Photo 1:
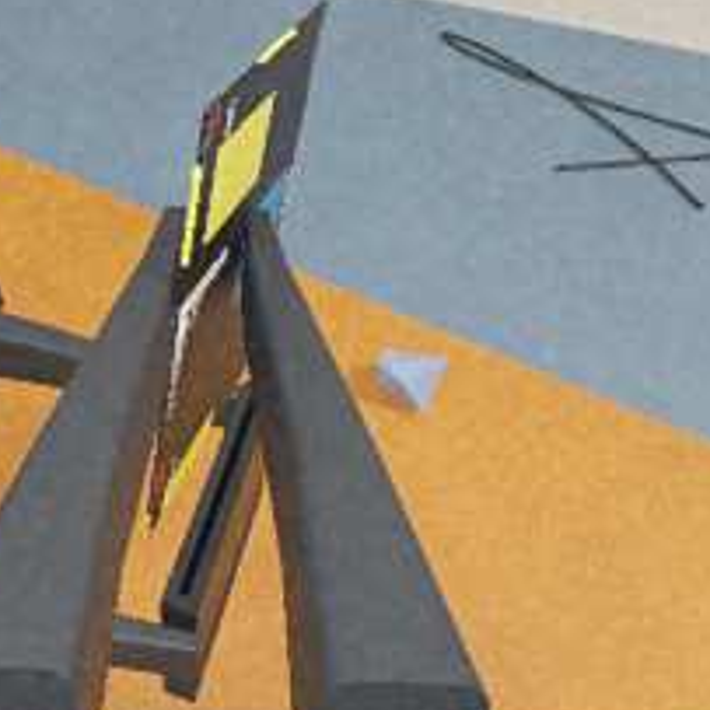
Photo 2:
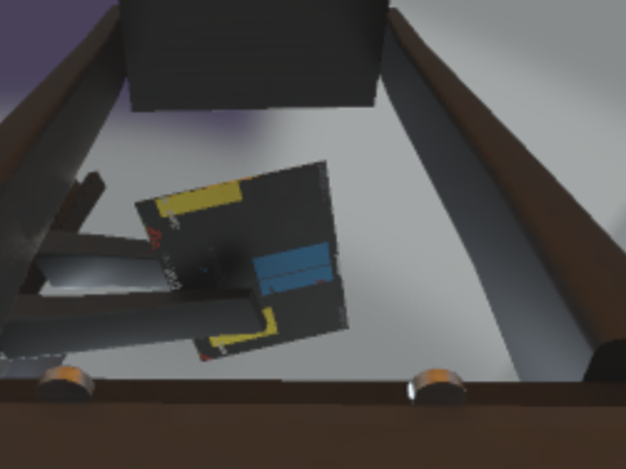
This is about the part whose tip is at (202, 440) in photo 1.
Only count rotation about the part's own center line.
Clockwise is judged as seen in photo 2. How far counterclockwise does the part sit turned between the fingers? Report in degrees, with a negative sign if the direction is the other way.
21

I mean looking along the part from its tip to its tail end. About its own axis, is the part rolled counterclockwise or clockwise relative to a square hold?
Counterclockwise

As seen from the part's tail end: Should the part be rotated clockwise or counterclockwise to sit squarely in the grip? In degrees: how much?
Counterclockwise, 21°
